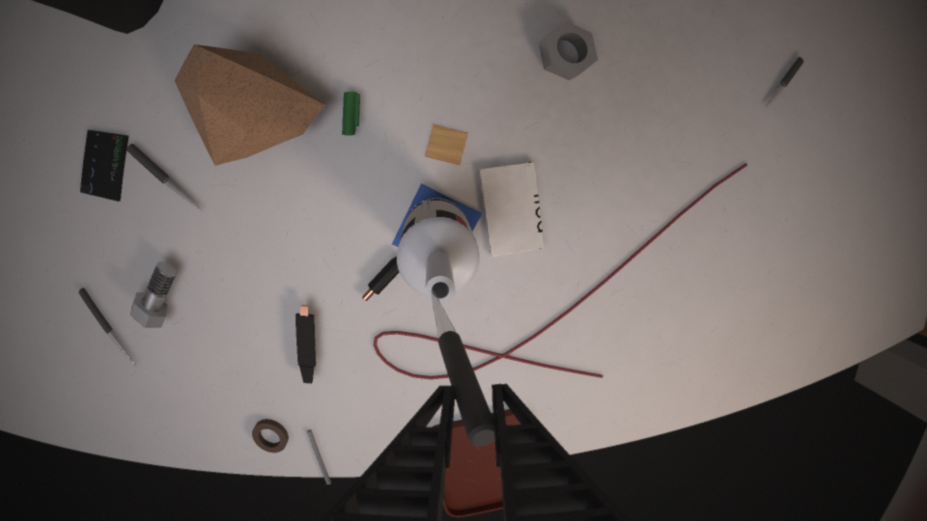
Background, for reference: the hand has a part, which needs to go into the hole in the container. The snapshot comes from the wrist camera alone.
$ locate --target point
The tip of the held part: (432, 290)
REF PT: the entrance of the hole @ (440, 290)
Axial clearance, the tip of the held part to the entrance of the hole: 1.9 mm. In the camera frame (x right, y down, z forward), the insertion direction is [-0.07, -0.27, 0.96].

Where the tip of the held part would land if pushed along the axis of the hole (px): (432, 289)
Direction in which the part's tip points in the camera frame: [-0.21, -0.35, 0.91]

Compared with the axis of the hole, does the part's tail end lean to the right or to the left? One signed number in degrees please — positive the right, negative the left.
7.9

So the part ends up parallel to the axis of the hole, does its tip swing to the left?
No
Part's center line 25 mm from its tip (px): (441, 317)

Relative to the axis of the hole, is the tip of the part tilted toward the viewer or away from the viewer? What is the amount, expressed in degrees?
5.3 deg toward

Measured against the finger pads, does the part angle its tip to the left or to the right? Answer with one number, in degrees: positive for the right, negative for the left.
-13.2
